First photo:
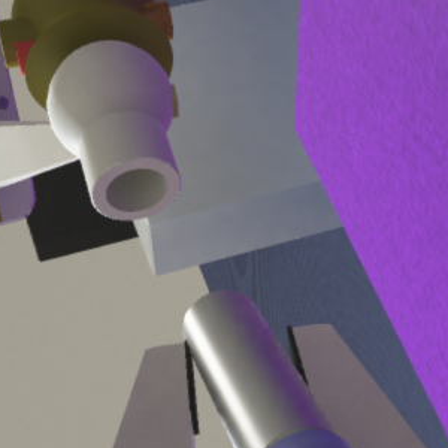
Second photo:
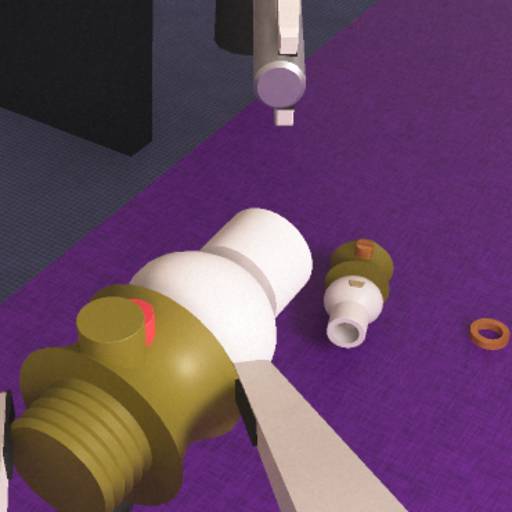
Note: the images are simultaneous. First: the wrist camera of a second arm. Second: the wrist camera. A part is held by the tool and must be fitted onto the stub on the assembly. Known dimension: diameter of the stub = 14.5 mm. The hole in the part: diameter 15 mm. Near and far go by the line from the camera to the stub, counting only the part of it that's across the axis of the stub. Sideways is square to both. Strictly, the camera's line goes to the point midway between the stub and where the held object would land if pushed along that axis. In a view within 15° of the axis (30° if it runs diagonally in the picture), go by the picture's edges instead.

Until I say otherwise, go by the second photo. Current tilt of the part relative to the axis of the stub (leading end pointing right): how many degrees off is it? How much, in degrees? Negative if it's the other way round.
31

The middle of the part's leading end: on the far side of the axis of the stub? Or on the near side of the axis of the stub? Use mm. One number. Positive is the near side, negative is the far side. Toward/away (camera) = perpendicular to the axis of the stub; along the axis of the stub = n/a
3

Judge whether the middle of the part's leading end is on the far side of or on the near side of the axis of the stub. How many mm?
Near side, 3 mm

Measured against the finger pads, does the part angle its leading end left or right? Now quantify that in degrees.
Right, 42°
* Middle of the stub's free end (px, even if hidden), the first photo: (220, 324)
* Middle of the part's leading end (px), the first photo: (136, 190)
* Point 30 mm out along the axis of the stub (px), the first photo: (188, 266)
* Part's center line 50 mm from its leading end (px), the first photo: (94, 48)
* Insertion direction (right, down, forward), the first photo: [0.29, 0.43, -0.85]
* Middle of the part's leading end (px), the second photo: (269, 250)
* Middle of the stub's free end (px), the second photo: (279, 87)
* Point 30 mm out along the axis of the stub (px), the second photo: (280, 149)
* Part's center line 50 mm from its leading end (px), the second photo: (138, 387)
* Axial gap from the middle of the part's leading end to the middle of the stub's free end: 75 mm
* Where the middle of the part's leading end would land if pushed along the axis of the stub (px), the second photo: (267, 76)
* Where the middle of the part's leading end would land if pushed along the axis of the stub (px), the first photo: (200, 311)
